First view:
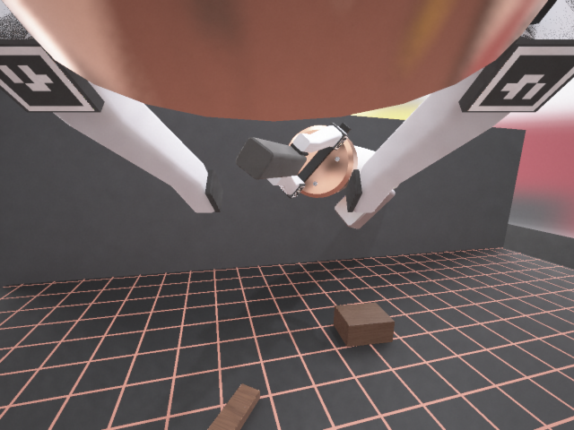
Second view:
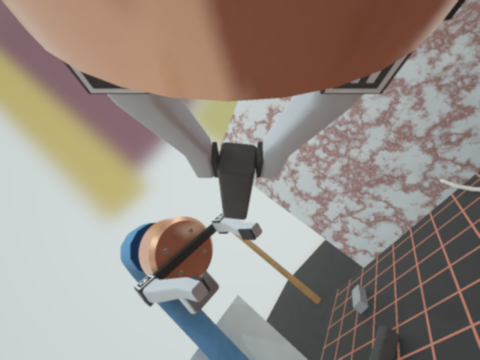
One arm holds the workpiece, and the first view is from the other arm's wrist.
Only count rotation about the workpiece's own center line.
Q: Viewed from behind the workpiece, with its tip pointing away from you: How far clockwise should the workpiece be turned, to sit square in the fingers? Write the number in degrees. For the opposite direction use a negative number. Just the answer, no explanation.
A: -6

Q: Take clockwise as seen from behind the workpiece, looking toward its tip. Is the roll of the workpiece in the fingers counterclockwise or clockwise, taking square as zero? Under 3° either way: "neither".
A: clockwise
